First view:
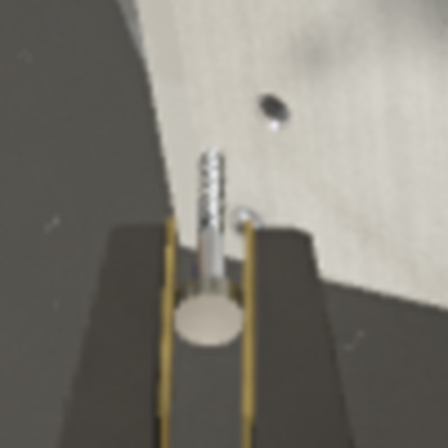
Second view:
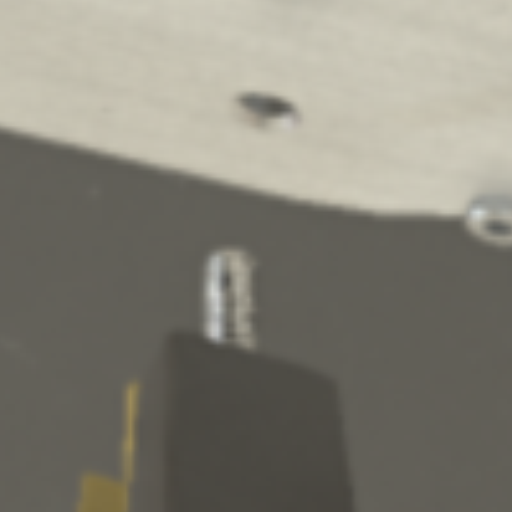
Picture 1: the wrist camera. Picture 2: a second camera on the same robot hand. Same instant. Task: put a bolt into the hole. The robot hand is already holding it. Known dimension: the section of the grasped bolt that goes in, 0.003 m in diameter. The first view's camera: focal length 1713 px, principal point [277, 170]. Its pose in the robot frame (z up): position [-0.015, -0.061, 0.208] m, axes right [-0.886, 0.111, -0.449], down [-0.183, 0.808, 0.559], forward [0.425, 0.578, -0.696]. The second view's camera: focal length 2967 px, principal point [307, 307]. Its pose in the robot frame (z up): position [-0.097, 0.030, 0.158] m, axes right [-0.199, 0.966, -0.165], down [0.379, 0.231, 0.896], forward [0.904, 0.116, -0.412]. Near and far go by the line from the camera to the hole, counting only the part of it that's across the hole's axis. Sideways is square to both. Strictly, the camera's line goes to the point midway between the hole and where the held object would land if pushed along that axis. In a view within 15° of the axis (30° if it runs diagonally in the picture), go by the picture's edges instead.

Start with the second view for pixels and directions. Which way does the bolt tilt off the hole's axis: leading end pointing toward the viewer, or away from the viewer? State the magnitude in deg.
Away, 27 degrees
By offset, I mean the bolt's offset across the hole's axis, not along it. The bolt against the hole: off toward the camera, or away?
away
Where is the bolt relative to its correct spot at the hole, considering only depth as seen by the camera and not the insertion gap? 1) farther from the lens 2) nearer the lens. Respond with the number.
1
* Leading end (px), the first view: [212, 158]
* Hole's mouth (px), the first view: [272, 111]
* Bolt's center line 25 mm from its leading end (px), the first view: [208, 318]
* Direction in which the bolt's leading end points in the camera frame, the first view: [-0.01, -0.64, 0.77]
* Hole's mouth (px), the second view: [264, 112]
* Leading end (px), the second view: [231, 267]
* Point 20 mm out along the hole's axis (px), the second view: [209, 396]
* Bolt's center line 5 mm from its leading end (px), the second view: [230, 318]
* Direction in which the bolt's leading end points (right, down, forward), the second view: [-0.01, -0.64, 0.77]
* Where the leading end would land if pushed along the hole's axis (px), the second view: [258, 127]
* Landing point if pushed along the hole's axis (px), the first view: [255, 108]
